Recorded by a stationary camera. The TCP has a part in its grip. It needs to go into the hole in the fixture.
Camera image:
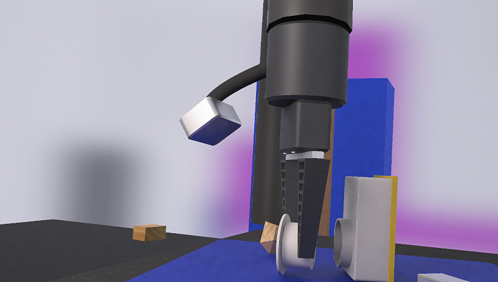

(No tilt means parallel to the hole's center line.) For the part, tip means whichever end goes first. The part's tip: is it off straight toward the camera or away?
Toward, by 16°.

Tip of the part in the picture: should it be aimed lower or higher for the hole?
higher

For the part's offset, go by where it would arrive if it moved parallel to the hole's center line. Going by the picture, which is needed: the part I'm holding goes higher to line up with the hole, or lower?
higher

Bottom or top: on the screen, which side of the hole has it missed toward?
bottom

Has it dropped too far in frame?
Yes
